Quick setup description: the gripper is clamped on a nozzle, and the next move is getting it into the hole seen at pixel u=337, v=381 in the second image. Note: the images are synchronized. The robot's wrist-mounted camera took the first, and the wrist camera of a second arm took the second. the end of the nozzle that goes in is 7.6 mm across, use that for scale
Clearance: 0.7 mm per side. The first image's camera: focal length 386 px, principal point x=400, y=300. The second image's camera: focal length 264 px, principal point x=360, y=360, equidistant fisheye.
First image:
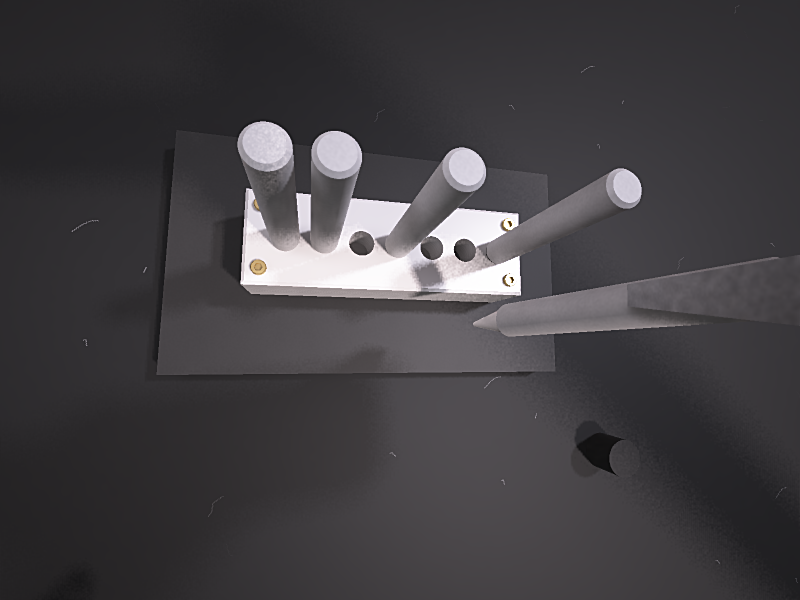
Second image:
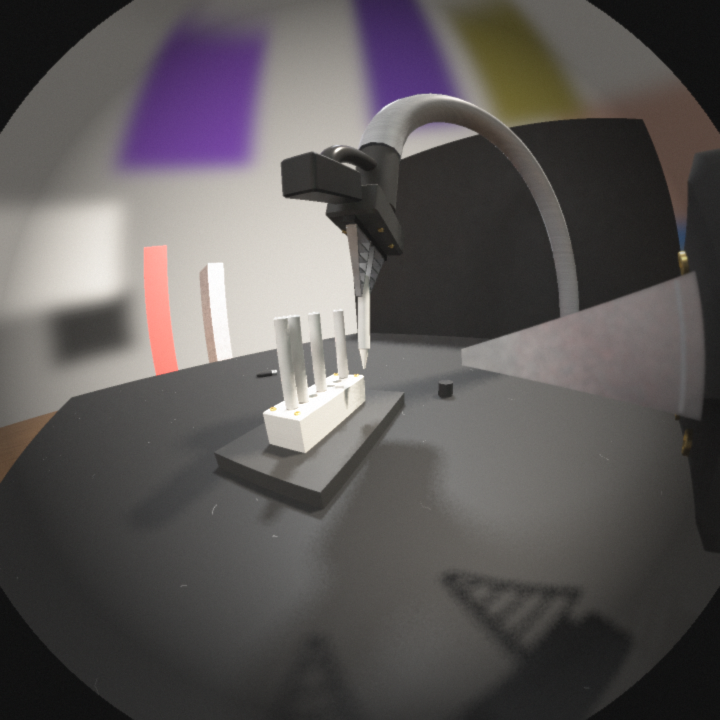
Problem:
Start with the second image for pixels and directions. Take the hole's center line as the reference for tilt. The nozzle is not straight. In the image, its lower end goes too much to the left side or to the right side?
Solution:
left
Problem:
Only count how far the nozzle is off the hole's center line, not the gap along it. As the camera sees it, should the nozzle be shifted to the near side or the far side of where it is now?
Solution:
the far side
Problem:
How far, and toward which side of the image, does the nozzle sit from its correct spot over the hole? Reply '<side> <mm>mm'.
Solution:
right 24.2mm
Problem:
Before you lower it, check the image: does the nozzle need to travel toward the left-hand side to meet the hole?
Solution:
Yes
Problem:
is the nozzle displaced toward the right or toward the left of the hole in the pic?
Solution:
toward the right
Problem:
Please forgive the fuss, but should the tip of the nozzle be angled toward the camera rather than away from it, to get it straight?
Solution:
No
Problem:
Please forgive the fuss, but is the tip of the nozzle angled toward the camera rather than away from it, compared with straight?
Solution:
Yes
